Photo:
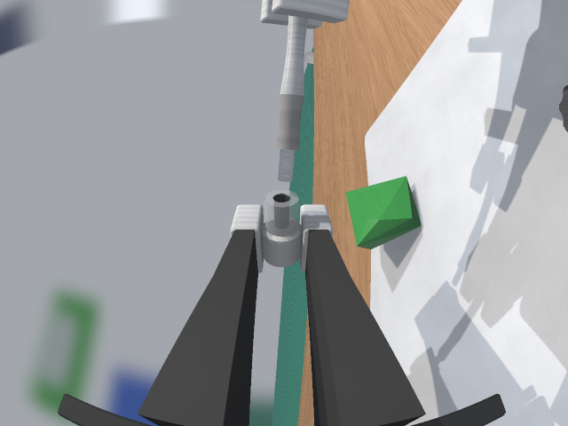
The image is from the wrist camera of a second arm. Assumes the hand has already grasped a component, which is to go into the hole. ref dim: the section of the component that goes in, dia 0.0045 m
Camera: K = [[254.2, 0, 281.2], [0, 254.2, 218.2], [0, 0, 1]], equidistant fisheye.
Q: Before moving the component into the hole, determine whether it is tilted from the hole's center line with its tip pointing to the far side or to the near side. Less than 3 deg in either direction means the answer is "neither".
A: Near side

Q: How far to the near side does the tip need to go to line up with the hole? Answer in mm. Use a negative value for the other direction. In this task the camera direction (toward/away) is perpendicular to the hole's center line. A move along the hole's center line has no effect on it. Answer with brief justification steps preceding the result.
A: Tip at (285,180), hole at (281,197)
Gap along the axis ≈ 4.1 mm
Pushed straight in, it lands at (285,191)
Its miss has a component of 6.1 px to the far side
Scale that way ≈ 1.59 px/mm
Offset = 6.1 / 1.59 = 3.8 mm
Answer: 3.8
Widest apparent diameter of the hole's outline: 16 px
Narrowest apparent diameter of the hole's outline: 8 px
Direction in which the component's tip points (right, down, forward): [-0.07, 0.92, 0.37]
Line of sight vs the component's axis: 77 deg
